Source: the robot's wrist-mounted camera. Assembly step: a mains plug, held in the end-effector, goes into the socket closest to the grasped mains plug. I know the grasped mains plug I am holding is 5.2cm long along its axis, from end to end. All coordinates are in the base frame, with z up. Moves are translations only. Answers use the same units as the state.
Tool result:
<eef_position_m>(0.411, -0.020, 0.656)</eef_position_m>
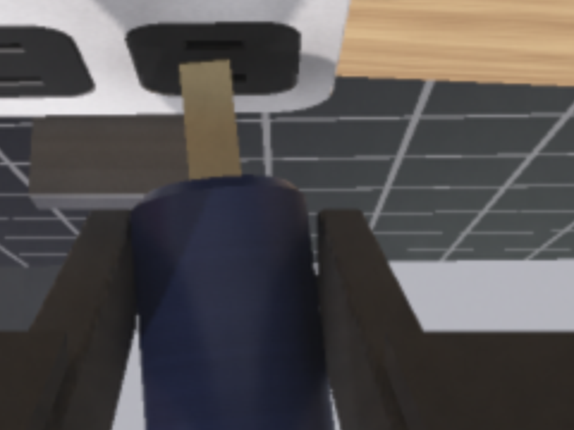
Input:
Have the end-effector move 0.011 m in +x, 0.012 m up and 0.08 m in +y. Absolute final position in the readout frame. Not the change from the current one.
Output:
(0.422, 0.060, 0.668)
